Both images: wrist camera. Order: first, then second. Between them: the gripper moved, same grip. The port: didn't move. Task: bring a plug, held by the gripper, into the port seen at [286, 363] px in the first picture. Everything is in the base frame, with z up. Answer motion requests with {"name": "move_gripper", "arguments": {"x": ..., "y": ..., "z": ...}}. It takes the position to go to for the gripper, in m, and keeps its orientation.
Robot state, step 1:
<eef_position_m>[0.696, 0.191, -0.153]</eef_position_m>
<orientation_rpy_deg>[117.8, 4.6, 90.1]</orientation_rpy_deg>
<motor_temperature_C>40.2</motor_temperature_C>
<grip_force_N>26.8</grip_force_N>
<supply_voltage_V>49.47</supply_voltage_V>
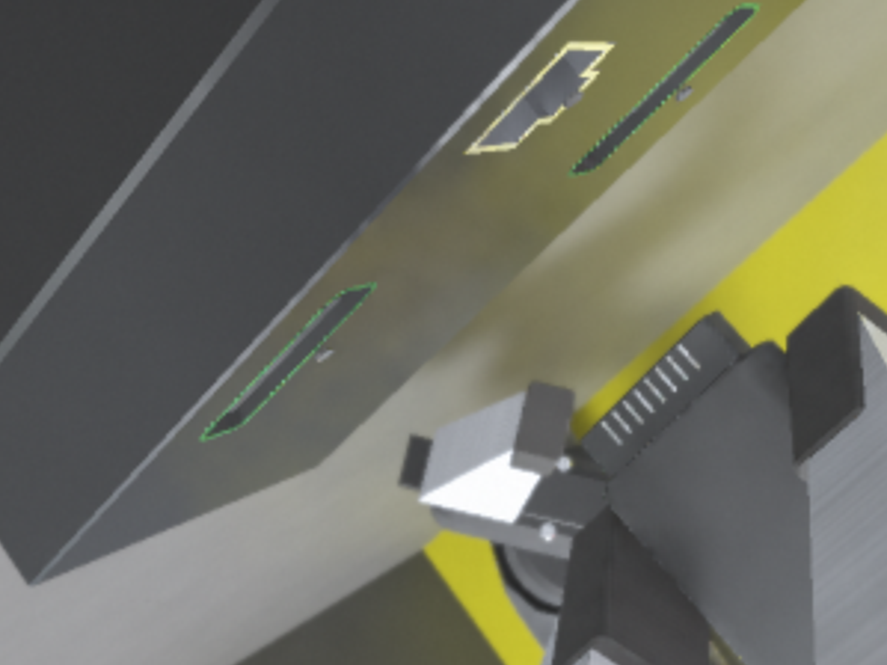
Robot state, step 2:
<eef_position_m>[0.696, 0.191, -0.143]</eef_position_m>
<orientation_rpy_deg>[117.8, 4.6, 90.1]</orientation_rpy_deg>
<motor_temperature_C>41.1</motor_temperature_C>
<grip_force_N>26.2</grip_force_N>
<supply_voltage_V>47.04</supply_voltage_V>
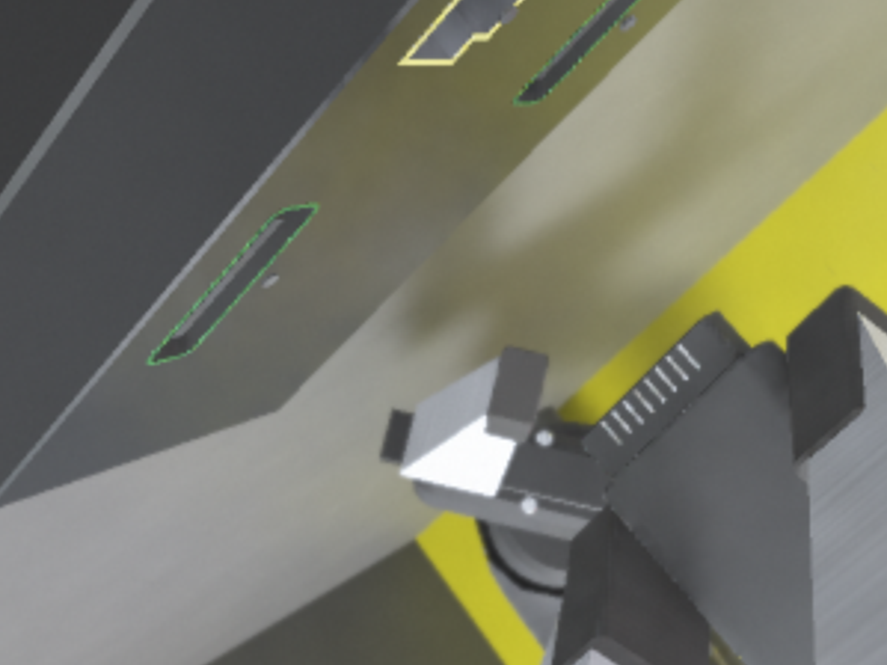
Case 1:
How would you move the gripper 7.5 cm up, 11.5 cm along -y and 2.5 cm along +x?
{"name": "move_gripper", "arguments": {"x": 0.721, "y": 0.076, "z": -0.068}}
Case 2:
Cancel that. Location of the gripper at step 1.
[0.696, 0.191, -0.153]
